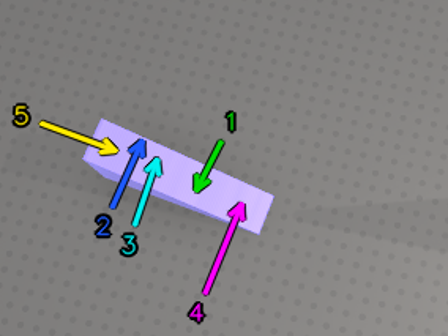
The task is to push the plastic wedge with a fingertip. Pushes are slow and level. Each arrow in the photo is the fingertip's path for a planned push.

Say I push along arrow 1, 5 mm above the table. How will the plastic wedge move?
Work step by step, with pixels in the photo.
The push goes from (221, 142) to (196, 189).
In the photo, it goes mostly down.
The center of mass is at (162, 173). Projected to the push's height, it's at (165, 176).
The push's line passes right of the center of mass.
Pushing down, right of the center of mass, turns it clockwise.
Answer: It slides, and turns clockwise by about 30° (seen from above).
